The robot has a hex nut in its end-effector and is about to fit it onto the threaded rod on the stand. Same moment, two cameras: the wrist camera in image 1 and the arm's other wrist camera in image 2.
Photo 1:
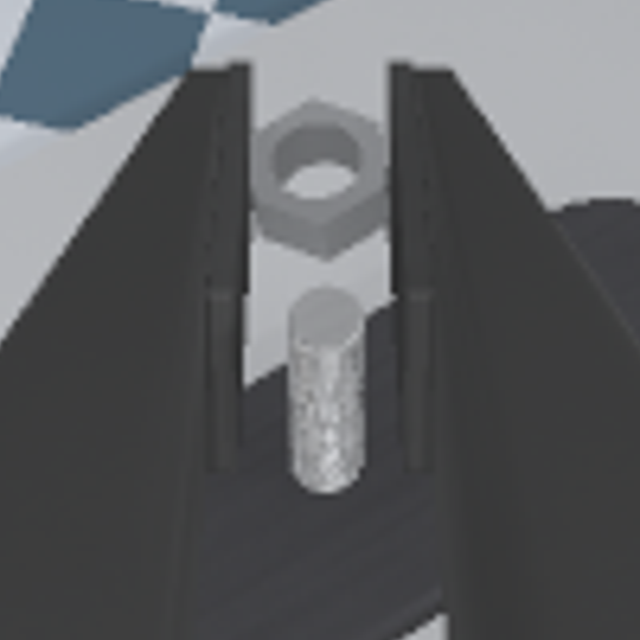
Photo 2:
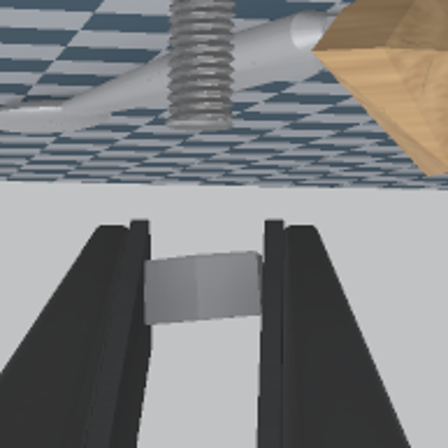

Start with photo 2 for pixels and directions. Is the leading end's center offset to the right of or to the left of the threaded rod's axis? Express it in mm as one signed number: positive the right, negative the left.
0
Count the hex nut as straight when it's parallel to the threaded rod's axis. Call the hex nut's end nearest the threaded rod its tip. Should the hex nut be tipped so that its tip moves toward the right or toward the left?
Its tip should move toward the right.
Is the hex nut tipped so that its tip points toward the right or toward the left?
Its tip points toward the left.
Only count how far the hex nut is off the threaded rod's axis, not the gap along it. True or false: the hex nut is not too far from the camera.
False
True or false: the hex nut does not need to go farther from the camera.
True
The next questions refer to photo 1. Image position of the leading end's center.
[323, 200]
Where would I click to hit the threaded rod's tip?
[326, 317]
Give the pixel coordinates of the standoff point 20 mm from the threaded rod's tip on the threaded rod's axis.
[327, 164]
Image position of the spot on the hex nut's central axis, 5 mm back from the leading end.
[317, 161]
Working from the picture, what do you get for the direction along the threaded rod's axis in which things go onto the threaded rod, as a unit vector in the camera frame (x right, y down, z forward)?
[0.00, 0.59, 0.81]
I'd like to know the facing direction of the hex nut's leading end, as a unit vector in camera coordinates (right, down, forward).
[0.09, 0.59, 0.81]
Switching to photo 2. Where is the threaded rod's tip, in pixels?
[200, 127]
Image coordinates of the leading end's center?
[203, 256]
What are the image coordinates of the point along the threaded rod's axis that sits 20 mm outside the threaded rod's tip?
[195, 378]
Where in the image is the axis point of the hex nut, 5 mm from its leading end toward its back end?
[207, 318]
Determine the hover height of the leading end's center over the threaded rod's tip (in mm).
10 mm
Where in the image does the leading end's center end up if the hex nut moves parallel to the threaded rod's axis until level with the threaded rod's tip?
[205, 132]
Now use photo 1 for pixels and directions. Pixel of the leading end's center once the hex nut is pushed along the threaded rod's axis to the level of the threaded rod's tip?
[322, 277]
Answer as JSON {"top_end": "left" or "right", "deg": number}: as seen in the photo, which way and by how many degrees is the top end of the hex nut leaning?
{"top_end": "left", "deg": 5}
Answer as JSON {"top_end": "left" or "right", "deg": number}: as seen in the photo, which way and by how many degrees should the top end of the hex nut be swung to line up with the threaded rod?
{"top_end": "right", "deg": 5}
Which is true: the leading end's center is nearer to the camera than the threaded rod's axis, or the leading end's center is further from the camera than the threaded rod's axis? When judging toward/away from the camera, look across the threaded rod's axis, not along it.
Further
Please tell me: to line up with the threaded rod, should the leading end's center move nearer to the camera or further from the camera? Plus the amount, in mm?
Nearer, 4 mm
